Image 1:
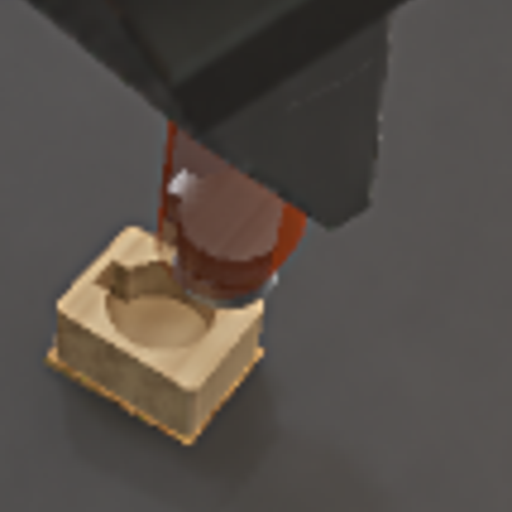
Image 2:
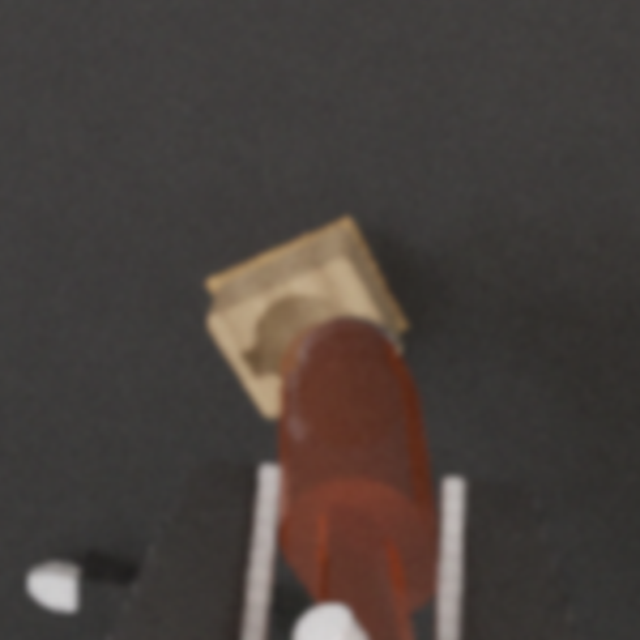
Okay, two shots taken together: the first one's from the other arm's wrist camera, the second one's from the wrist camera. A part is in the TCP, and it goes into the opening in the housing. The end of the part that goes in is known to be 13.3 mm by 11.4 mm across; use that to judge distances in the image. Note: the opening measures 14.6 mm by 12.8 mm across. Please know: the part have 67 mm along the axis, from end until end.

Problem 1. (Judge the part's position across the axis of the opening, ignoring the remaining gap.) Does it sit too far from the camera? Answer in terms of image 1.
No.
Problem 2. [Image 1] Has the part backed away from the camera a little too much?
No
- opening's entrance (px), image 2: (305, 341)
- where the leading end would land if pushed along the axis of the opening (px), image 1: (216, 329)
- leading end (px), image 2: (348, 357)
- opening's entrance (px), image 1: (161, 305)
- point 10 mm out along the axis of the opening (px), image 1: (166, 247)
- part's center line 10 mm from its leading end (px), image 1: (233, 212)
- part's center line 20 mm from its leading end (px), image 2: (356, 462)
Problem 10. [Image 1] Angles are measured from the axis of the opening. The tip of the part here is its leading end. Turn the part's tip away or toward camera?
toward
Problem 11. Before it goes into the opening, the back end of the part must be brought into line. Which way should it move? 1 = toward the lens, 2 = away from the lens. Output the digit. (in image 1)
2
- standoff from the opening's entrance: 10.6 mm
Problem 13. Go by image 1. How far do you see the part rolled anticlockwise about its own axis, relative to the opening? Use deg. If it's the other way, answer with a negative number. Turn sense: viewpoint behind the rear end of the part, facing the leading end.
-1
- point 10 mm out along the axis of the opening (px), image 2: (300, 384)
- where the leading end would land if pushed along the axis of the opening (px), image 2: (351, 312)
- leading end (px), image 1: (224, 268)
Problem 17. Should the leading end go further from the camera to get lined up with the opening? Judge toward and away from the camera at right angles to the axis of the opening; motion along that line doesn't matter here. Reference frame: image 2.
yes
